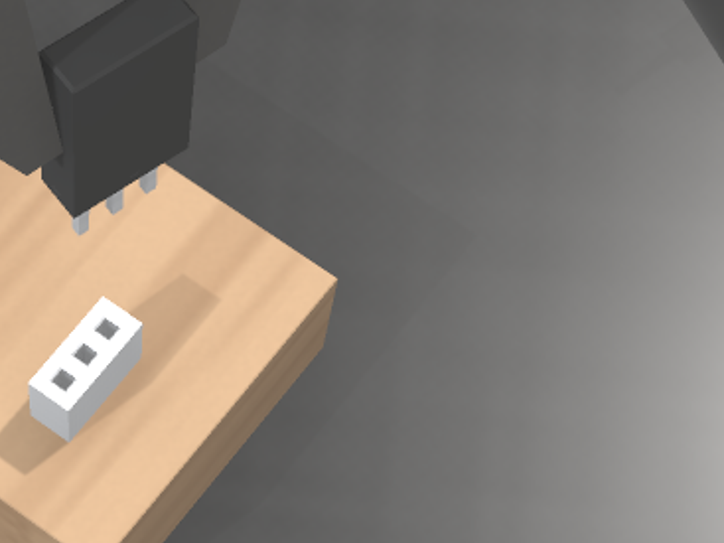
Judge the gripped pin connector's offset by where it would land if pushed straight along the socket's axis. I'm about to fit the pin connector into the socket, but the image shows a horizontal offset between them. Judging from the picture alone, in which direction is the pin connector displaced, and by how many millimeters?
Right, 2.6 mm.
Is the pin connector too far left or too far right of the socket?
right
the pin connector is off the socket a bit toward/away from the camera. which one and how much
toward, 1.3 mm
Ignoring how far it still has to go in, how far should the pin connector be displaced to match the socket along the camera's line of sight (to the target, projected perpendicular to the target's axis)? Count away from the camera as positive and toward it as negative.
+1.3 mm
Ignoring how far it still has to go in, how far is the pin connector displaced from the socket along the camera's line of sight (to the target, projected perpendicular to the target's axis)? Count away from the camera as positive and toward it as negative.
-1.3 mm
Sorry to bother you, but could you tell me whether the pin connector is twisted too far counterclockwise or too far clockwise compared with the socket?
Clockwise
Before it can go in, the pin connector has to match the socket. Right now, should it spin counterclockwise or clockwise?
counterclockwise
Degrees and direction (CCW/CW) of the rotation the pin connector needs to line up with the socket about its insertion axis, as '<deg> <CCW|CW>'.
17 CCW
